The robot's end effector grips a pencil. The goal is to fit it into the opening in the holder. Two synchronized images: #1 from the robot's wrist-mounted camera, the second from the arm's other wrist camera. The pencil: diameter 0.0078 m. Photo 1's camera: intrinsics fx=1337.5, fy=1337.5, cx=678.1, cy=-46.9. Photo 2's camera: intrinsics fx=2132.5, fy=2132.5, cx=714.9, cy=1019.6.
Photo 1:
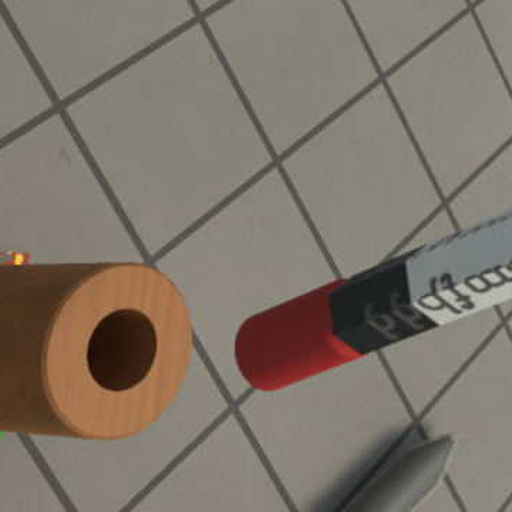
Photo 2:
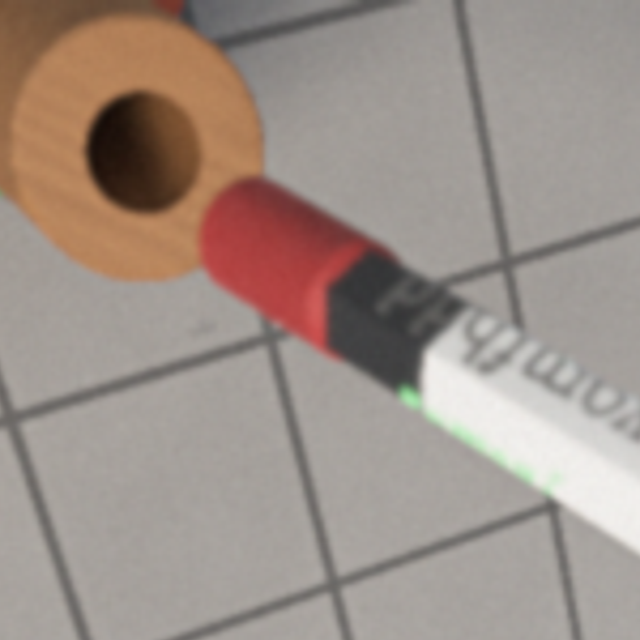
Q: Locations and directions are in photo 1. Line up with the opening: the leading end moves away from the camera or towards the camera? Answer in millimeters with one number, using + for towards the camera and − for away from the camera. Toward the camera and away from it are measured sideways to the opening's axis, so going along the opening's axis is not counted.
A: 0.0

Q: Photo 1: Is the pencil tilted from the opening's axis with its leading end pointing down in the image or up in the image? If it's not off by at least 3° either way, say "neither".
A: Down

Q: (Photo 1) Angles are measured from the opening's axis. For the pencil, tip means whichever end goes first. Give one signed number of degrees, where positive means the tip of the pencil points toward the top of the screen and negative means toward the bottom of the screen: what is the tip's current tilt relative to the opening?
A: -16

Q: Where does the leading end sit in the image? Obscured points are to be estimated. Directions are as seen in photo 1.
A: (259, 354)

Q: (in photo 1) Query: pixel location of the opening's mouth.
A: (122, 349)

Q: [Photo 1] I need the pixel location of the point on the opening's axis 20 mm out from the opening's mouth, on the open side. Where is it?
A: (245, 353)

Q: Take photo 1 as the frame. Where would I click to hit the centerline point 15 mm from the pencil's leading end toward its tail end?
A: (362, 313)

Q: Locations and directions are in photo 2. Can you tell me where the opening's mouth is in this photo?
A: (143, 153)

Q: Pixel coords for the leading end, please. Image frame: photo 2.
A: (240, 230)

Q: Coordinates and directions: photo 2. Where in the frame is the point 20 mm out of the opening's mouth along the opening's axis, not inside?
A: (231, 222)

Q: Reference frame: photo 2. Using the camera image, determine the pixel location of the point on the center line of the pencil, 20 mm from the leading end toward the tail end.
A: (423, 342)

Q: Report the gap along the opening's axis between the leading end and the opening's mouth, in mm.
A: 22.1

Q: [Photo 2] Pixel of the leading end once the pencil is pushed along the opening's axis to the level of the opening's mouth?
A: (142, 153)

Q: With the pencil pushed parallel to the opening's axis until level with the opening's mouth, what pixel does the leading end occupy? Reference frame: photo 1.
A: (122, 350)
